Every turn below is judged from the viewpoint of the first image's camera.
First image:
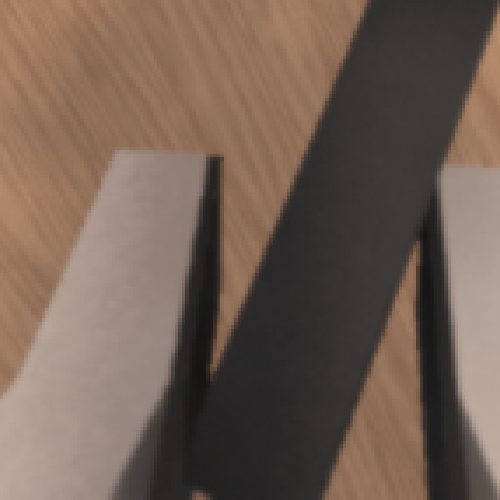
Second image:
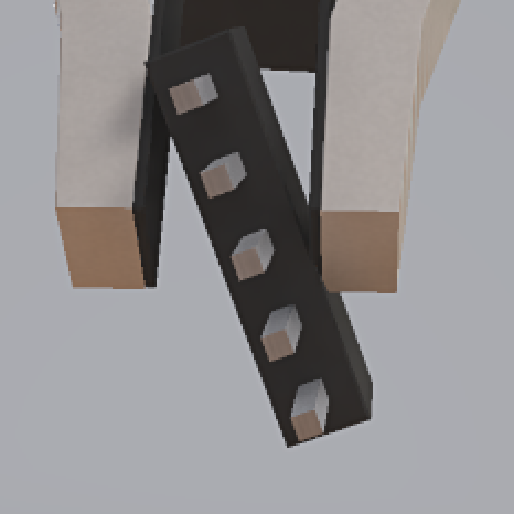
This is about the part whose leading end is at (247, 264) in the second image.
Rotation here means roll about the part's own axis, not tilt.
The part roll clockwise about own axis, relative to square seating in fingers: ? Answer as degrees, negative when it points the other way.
21

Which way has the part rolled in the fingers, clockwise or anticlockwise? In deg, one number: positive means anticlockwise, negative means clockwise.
-21
